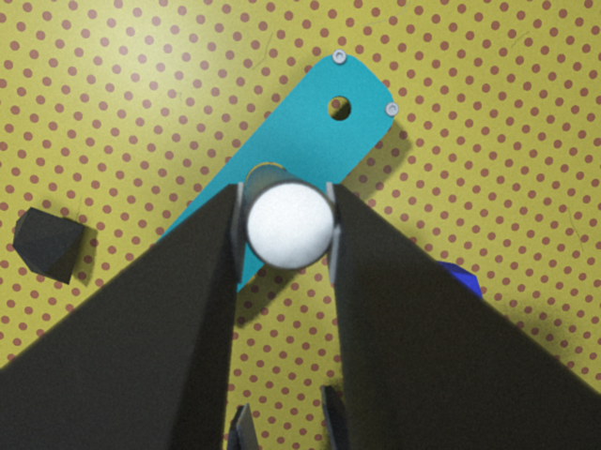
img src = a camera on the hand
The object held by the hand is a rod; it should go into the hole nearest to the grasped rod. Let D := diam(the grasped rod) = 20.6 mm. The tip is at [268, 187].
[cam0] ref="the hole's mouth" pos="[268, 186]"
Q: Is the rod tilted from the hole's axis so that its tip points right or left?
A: Left
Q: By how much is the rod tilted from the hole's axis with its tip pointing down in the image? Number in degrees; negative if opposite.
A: -2.1
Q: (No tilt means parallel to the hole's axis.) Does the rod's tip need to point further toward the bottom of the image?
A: Yes
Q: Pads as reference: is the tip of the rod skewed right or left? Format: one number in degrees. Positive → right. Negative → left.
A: -5.2
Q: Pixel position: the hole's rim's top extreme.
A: [268, 161]
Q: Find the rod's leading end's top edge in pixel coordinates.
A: [268, 166]
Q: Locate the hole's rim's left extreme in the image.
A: [244, 186]
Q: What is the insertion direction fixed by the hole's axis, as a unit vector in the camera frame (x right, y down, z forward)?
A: [-0.04, -0.14, 0.99]
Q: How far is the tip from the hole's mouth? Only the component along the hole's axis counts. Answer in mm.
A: Unclear when looking along the axis: roughly 0 to 18 mm. A side view would help.
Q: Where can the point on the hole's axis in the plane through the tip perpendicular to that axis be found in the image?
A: [268, 186]
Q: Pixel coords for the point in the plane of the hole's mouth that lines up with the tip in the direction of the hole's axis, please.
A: [268, 187]
